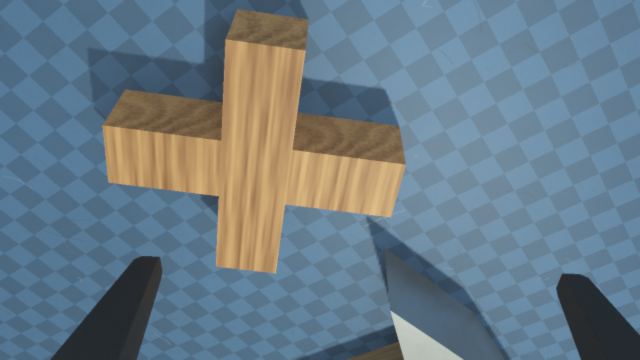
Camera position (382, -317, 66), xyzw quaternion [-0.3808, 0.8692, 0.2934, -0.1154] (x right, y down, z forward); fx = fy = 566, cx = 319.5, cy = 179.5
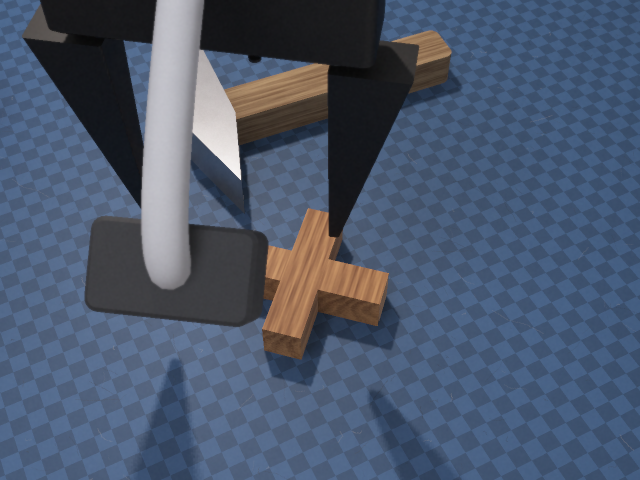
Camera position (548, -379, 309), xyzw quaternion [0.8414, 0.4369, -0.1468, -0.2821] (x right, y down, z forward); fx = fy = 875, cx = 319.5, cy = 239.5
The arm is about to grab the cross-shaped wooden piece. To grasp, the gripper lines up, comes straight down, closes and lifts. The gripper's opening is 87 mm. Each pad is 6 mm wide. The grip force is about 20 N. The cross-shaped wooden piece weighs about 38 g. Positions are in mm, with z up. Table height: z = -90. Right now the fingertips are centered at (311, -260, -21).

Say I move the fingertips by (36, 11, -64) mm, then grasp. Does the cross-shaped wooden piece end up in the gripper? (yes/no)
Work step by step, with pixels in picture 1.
Open fingertips: (93, 57) and (392, 70)
Their height above the table: 4 mm
Way in: clear.
The fingers overlap it by 17 mm from their tips.
Width at the pads: 19 mm
Once gripped, the pads press on it head-on.
Weight: about 38 g
Center of mass: (258, 153), 27 mm horizontally from the middle of where it's gripped
The pads can hold that.
Answer: yes

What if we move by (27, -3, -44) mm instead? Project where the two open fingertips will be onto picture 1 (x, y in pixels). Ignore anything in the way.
(127, 82) and (463, 96)

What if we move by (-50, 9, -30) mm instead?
(298, 295) and (583, 306)

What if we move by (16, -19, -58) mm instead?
(209, 48) and (525, 61)

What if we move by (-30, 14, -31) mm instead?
(239, 266) and (533, 278)

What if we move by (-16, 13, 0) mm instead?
(180, 325) and (541, 340)

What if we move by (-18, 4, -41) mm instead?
(236, 203) and (532, 215)
